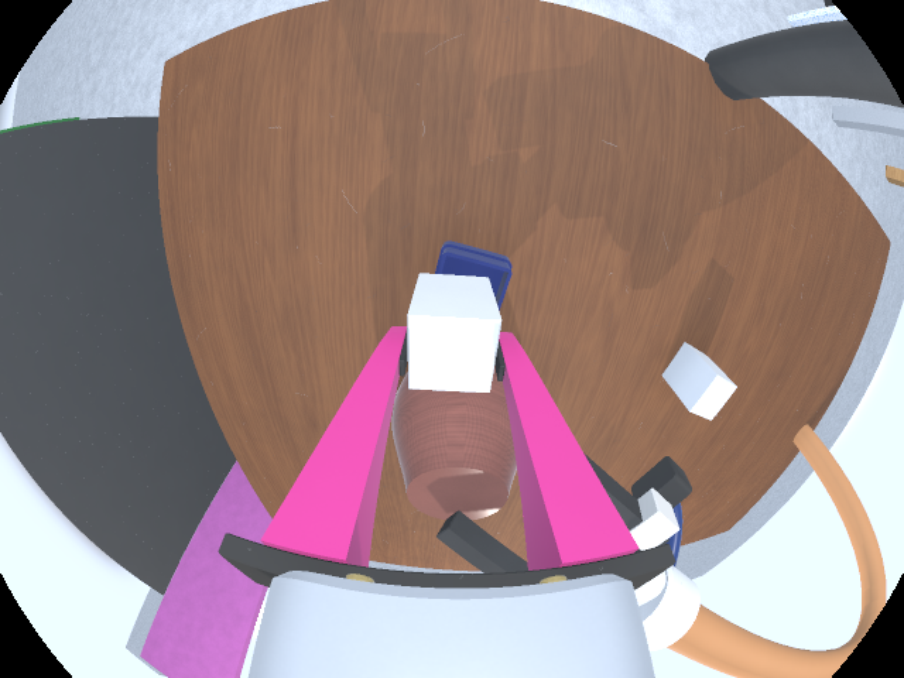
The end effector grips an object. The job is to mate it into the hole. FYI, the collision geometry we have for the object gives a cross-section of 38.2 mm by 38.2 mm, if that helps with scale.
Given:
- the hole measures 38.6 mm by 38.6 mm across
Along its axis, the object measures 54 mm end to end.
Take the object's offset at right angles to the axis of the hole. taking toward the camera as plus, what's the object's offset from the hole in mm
-3.3 mm
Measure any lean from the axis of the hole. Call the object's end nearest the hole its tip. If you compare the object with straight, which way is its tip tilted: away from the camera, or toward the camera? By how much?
Toward the camera, 2.0 degrees
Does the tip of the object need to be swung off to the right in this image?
Yes.
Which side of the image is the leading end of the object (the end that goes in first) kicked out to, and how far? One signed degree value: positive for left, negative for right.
2.4°
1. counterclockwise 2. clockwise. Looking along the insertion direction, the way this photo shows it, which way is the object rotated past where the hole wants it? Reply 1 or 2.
1
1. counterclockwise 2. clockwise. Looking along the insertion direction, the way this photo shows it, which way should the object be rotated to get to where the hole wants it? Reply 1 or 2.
2
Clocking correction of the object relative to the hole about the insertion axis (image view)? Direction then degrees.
CW 10.7 deg
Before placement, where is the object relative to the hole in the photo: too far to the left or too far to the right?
It's too far to the left.
